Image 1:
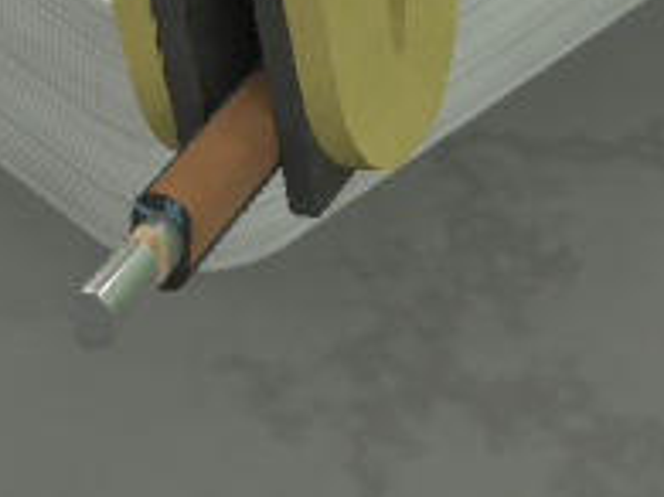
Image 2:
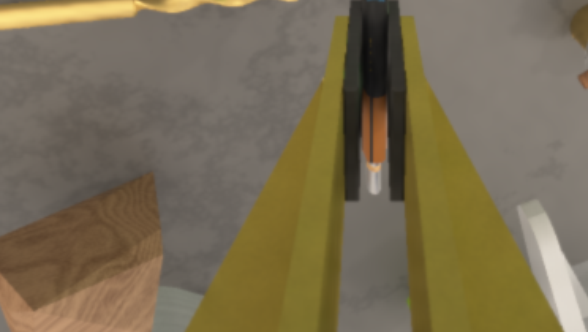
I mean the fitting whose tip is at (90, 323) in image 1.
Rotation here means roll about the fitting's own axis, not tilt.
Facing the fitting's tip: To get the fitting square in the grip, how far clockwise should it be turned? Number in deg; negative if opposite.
-16.8

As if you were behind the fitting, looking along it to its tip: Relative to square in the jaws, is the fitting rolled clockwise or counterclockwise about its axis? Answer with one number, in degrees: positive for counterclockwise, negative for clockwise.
16.8
